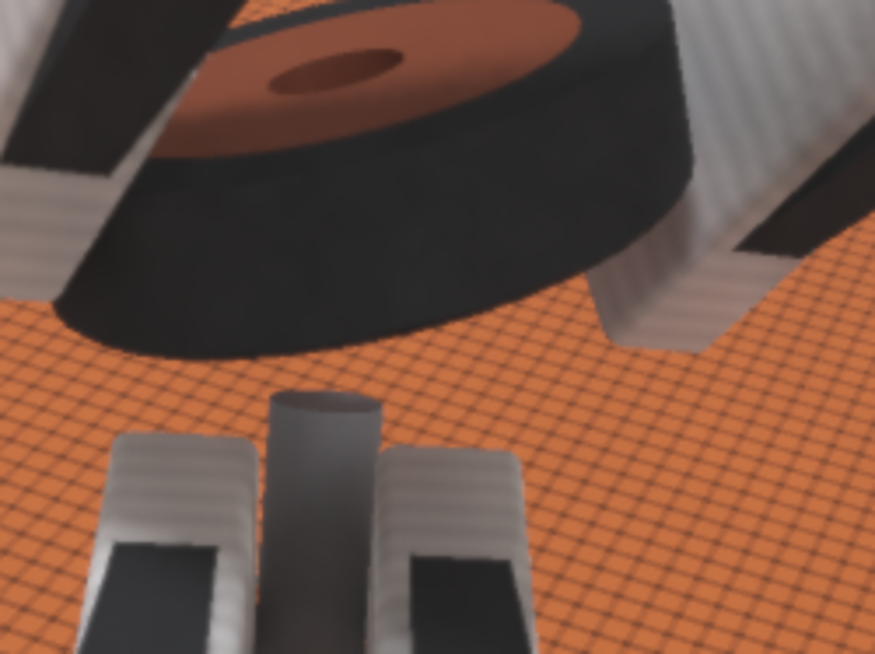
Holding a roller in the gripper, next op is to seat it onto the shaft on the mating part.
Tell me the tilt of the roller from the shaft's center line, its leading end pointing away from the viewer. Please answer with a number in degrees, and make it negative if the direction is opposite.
+11.9
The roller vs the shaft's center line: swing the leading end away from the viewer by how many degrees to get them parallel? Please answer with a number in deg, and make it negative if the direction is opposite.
-11.9
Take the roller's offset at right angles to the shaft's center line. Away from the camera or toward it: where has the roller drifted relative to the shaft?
Toward it
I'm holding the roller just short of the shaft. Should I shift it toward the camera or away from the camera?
I should shift it away from the camera.
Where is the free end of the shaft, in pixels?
(326, 400)
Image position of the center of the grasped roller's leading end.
(372, 229)
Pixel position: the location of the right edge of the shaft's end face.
(383, 405)
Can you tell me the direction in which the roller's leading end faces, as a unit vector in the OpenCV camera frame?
[0.20, 0.85, 0.49]
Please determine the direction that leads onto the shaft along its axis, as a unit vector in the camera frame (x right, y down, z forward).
[-0.09, 0.95, 0.31]
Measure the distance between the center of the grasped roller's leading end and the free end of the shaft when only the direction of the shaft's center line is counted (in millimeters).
12.8
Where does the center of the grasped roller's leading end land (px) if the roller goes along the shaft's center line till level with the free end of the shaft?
(358, 413)
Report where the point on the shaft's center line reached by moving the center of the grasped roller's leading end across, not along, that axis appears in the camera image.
(339, 220)
